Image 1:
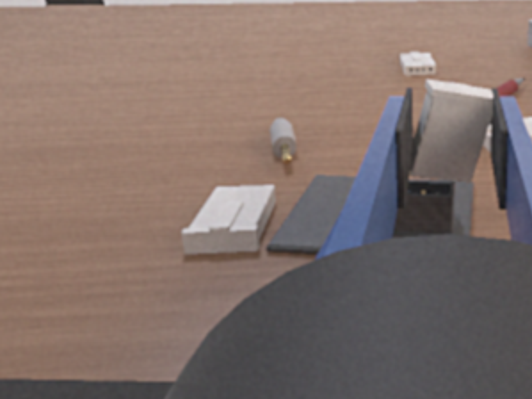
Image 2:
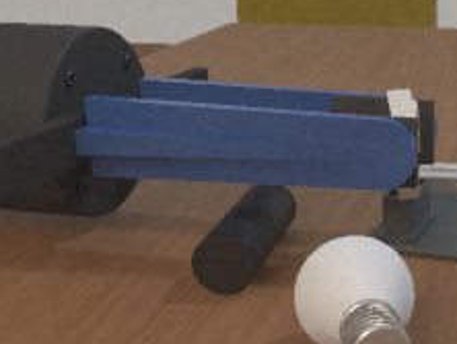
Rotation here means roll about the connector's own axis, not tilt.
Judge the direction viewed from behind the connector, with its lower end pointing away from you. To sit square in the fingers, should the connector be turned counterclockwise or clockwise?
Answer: Clockwise
